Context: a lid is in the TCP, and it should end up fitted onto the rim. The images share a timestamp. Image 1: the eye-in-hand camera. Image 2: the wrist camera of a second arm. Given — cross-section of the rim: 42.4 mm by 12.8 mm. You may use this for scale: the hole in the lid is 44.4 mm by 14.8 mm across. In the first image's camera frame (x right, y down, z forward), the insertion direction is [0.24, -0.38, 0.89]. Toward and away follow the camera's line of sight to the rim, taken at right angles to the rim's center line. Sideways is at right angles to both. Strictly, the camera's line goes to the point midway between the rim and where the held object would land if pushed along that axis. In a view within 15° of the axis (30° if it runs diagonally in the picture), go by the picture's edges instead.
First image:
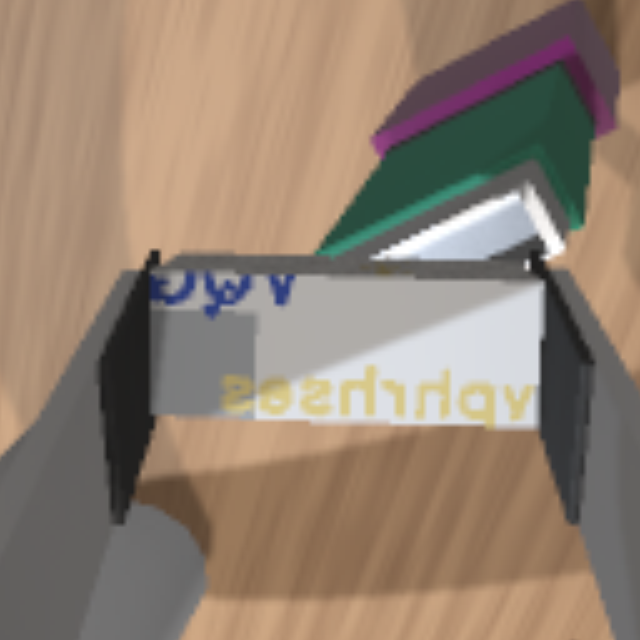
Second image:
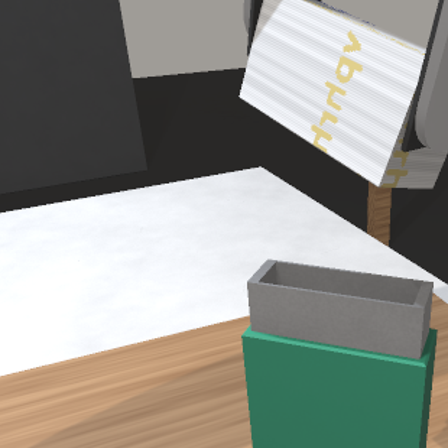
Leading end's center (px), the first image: (348, 319)
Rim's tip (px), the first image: (432, 270)
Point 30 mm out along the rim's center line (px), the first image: (399, 345)
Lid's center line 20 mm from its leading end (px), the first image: (344, 343)
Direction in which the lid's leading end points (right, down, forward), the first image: [0.05, -0.13, 0.99]
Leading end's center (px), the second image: (331, 141)
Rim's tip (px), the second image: (340, 282)
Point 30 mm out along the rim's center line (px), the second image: (340, 156)
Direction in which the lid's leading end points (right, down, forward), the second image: [-0.32, 0.83, 0.46]
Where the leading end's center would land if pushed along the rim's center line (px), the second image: (332, 267)
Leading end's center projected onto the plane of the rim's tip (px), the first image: (390, 245)
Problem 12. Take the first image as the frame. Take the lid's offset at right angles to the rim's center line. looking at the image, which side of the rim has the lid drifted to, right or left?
left
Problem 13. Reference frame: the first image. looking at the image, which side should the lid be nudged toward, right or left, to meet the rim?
right
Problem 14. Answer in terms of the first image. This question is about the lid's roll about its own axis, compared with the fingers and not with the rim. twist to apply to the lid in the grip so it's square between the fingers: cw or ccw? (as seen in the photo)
ccw
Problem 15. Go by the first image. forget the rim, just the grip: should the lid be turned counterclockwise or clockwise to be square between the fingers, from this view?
counterclockwise
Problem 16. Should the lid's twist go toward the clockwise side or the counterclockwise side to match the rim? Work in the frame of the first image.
counterclockwise
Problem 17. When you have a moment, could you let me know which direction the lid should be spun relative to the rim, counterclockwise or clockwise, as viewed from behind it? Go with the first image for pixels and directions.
Counterclockwise
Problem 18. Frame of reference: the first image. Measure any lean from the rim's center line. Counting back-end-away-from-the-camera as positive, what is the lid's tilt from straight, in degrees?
-18 degrees
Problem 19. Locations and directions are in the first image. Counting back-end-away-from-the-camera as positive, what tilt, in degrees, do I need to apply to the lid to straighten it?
18 degrees
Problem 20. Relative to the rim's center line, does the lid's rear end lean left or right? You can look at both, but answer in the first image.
Right
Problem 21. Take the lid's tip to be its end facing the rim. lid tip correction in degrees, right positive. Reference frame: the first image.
4
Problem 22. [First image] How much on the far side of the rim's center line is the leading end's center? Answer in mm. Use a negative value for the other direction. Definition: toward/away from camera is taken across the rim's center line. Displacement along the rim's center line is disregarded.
-1
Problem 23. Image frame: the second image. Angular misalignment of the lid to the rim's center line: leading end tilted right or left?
Left
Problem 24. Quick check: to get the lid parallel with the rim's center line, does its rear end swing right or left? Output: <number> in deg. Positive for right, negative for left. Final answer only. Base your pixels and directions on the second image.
-19
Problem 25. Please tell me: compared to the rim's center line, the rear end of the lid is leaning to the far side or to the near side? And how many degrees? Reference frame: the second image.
Far side, 2 degrees
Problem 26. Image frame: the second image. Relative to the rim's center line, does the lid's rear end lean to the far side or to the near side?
Far side
